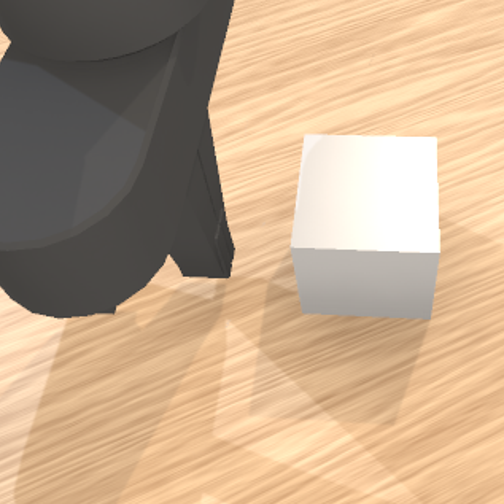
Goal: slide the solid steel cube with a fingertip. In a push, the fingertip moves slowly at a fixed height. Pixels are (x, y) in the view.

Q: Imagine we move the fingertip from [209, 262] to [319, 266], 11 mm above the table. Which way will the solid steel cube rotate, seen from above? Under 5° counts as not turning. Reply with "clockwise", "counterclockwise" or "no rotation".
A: counterclockwise
